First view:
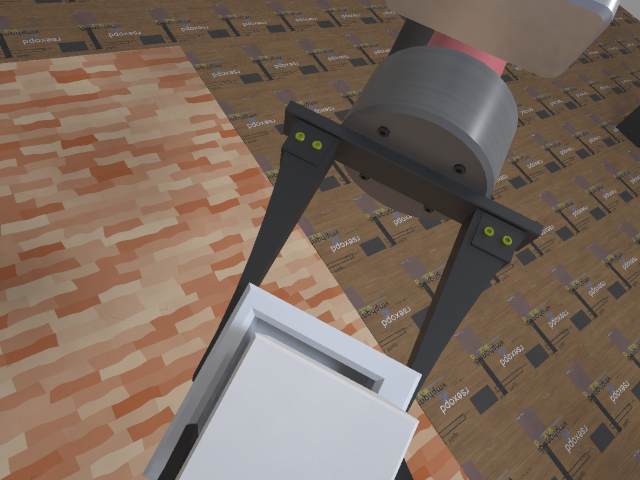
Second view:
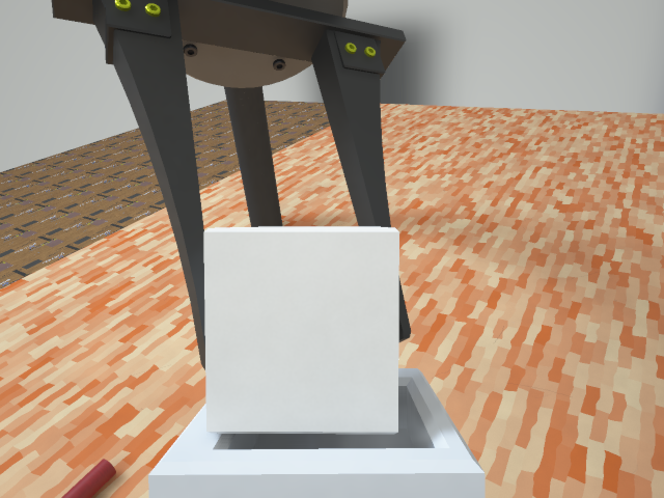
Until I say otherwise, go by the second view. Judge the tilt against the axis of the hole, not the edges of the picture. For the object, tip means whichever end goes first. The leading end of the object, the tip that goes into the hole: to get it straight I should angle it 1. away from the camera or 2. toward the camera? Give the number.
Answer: 2
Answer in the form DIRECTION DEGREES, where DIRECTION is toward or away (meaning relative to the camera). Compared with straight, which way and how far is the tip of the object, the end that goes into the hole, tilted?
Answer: away 2
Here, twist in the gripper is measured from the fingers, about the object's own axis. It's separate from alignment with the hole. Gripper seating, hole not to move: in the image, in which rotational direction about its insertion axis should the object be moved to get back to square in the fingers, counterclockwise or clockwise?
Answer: Counterclockwise
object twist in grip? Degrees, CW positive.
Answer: +28°
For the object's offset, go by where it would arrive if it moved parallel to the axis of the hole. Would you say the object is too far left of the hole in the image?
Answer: Yes
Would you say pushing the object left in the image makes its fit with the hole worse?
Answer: Yes
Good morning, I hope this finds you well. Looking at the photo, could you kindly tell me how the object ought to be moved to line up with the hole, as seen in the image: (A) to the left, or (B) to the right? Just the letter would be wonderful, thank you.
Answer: B
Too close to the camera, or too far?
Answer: Too far.
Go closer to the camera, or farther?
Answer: Closer.
